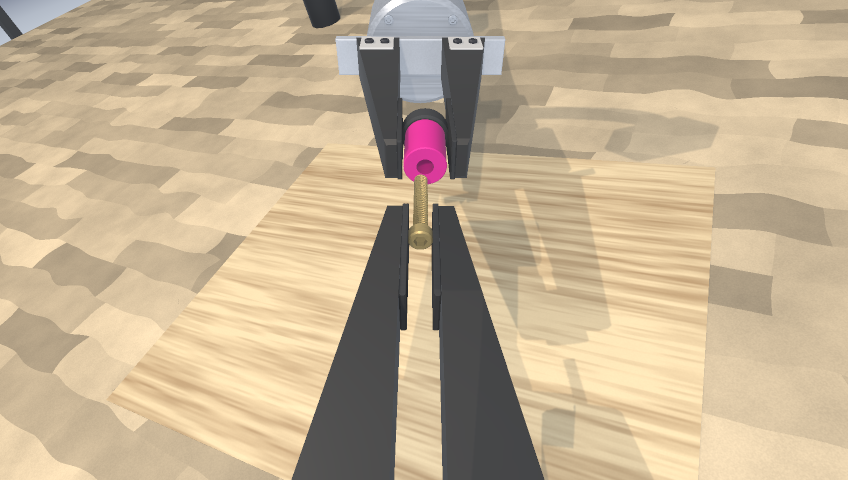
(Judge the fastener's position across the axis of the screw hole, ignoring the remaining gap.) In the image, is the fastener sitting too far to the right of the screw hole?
No
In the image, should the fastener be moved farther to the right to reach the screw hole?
Yes
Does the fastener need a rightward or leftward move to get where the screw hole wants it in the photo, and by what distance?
Rightward, 1.6 mm
